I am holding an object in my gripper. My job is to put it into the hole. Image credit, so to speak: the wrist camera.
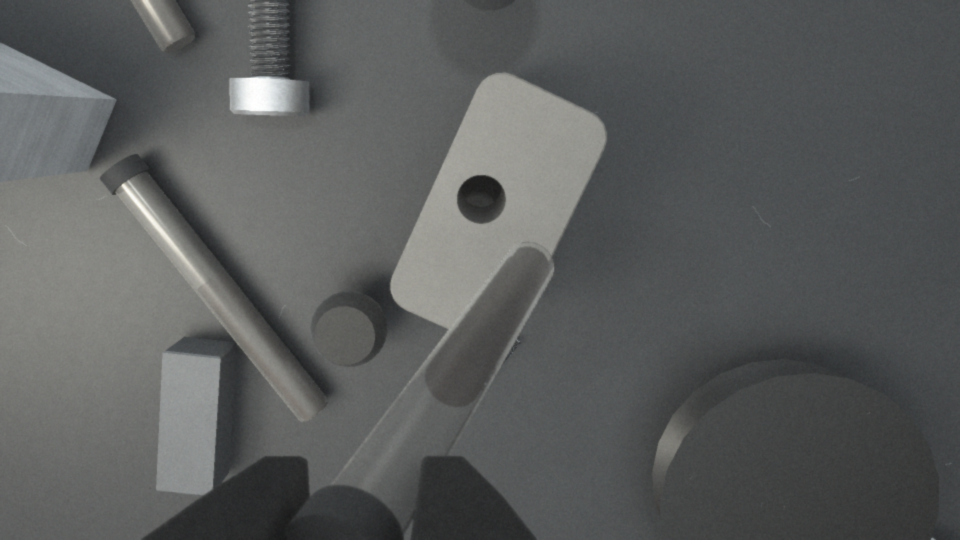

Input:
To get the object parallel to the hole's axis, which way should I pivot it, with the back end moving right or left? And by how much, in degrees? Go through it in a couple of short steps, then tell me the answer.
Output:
Tip at (530, 263)
50 mm back along its center line: (459, 370)
If it were straight, that would be at (549, 316)
The difference has a component of 88.6 px left
At about 6.09 px/mm, that's 88.6 / 6.09 = 14.5 mm
Its back end leans asin(14.5 / 50) = 17° that way, so its tip points right
=> 17° right
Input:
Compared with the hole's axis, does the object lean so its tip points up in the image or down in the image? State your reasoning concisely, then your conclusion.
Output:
Tip at (530, 263)
50 mm back along its center line: (459, 370)
If it were straight, that would be at (549, 316)
The difference has a component of 58.8 px down in the image
At about 5.89 px/mm, that's 58.8 / 5.89 = 10.0 mm
Its back end leans asin(10.0 / 50) = 12° that way, so its tip points up in the image
=> up
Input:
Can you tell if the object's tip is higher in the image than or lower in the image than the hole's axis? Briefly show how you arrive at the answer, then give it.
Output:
Tip at (530, 263), hole at (481, 199)
Gap along the axis ≈ 33.5 mm
Pushed straight in, it lands at (522, 242)
Its miss has a component of 42.7 px down in the image
Scale that way ≈ 3.82 px/mm
Offset = 42.7 / 3.82 = 11.2 mm
=> lower
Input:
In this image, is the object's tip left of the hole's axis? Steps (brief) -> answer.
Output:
Tip at (530, 263), hole at (481, 199)
Gap along the axis ≈ 33.5 mm
Pushed straight in, it lands at (522, 242)
Its miss has a component of 41.6 px right
Scale that way ≈ 3.84 px/mm
Offset = 41.6 / 3.84 = 10.8 mm
=> no
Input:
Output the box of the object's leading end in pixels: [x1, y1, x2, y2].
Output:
[508, 242, 552, 284]
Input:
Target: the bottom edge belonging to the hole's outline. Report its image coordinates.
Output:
(481, 223)
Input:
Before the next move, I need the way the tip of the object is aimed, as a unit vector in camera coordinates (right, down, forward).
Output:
[0.29, -0.36, 0.89]
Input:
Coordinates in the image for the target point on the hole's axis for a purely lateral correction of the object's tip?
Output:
(481, 213)
